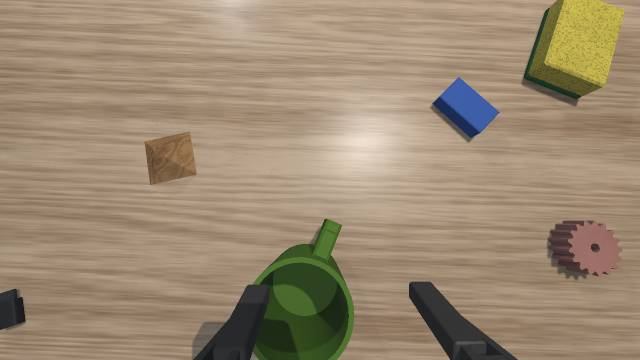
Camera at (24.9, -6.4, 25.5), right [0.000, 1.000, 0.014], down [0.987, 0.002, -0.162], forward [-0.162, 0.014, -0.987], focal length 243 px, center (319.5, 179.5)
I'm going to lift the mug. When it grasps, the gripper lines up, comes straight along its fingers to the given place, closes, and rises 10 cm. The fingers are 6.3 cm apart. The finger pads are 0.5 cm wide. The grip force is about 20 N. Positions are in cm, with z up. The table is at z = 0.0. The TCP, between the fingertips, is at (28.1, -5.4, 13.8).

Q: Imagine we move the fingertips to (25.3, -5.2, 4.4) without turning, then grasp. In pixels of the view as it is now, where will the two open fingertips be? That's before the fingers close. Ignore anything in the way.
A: (294, 224) and (367, 223)

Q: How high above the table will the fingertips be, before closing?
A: 4.4 cm

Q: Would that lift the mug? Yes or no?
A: Yes

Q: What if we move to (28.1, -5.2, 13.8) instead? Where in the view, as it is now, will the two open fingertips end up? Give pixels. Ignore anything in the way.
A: (274, 292) and (413, 289)

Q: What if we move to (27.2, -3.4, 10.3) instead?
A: (314, 259) and (417, 257)

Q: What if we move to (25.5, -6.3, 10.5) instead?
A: (265, 231) and (370, 229)
